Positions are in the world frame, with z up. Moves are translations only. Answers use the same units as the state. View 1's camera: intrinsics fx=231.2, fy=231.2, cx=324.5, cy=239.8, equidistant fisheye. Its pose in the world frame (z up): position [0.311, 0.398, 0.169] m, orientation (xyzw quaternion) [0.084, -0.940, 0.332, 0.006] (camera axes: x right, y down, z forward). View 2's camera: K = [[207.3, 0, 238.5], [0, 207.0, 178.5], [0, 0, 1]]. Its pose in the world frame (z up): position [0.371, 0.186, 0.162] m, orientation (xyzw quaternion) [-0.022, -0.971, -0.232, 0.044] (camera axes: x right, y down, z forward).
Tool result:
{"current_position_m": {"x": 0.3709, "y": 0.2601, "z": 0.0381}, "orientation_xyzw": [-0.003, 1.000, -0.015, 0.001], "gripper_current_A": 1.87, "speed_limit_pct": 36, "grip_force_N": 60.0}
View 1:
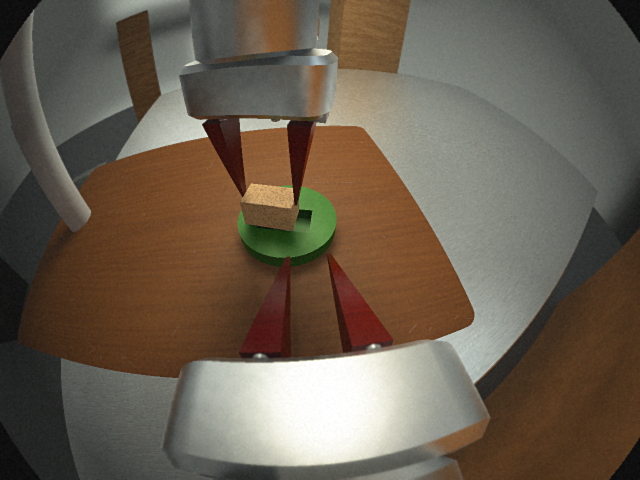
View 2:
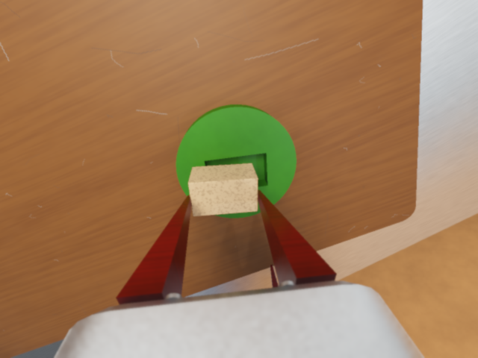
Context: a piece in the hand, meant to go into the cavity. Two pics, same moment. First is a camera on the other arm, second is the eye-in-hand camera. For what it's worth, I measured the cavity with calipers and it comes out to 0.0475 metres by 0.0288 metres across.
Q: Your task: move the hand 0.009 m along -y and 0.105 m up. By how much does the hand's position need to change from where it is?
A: {"x": 0.0000, "y": -0.0090, "z": 0.1050}
